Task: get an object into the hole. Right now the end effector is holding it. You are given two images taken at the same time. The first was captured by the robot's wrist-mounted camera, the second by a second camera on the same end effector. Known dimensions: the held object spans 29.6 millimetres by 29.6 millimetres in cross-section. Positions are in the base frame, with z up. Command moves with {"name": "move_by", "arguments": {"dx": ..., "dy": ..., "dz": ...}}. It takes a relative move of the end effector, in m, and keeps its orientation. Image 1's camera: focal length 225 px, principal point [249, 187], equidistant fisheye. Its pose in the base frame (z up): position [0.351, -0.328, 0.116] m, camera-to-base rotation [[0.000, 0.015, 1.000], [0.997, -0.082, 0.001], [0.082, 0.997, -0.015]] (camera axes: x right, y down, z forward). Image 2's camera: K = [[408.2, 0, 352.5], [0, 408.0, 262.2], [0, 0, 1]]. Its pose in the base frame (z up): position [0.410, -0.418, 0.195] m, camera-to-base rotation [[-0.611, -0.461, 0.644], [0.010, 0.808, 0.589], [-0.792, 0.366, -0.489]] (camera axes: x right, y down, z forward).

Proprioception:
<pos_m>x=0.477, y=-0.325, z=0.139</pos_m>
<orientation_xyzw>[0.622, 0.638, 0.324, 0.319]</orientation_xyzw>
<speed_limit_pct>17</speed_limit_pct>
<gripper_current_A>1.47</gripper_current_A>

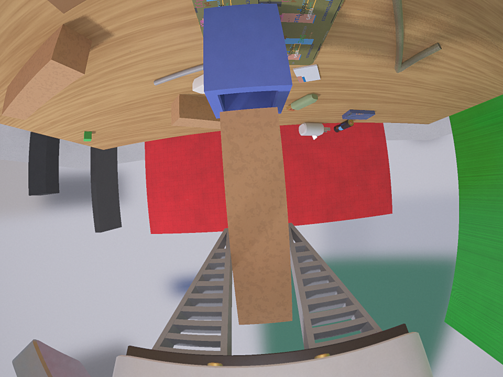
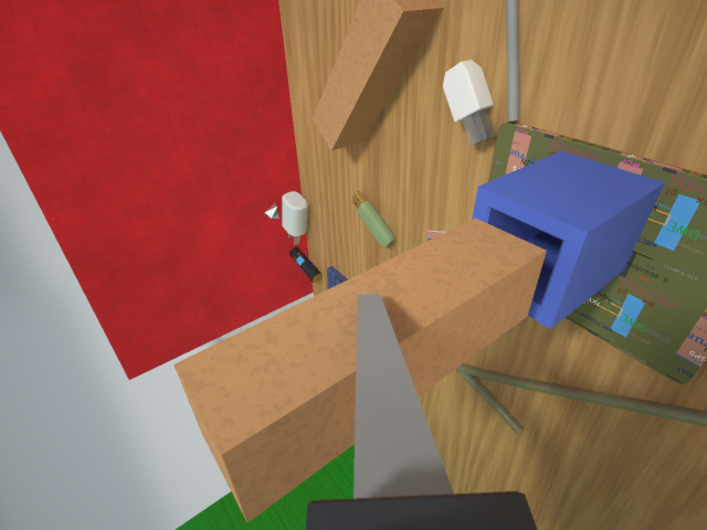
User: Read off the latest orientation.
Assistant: [0.622, 0.638, 0.324, 0.319]
